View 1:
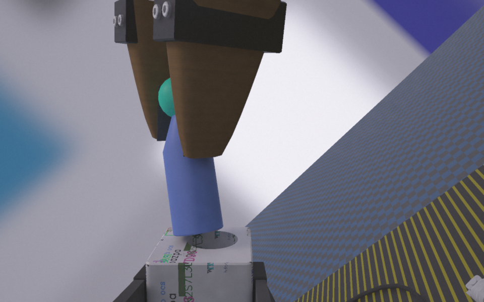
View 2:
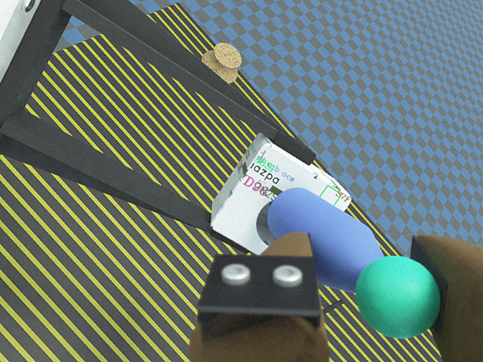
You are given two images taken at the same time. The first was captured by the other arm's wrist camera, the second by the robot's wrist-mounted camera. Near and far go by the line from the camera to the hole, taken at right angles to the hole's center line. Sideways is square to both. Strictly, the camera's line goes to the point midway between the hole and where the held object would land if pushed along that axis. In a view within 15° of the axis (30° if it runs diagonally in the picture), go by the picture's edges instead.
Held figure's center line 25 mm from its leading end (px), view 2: [329, 243]
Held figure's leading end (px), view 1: [198, 231]
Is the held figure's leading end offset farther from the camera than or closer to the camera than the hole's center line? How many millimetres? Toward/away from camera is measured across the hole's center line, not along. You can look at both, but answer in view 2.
3.5 mm closer
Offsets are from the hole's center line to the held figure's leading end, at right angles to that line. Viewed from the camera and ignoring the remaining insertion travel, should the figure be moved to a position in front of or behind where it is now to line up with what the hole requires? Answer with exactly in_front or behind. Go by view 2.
behind
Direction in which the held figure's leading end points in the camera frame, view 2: [-0.31, -0.26, 0.92]
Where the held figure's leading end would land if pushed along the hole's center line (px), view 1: [198, 239]
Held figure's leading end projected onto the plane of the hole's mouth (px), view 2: [292, 211]
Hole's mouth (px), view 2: [284, 224]
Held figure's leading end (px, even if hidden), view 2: [293, 214]
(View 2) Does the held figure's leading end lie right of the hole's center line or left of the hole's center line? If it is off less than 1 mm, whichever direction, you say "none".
Right
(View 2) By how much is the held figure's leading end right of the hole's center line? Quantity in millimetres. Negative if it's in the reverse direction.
4.3
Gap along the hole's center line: 3.5 mm
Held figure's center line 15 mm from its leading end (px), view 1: [193, 194]
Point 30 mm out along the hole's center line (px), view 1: [211, 165]
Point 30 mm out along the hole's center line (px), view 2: [298, 263]
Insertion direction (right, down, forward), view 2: [-0.05, -0.28, 0.96]
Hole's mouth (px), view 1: [212, 239]
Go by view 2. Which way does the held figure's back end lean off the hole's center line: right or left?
Right
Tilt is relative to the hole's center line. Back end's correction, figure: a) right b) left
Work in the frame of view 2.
b
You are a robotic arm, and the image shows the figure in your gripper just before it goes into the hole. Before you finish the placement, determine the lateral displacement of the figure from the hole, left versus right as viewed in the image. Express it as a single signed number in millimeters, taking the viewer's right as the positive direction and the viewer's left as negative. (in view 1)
-5.5 mm
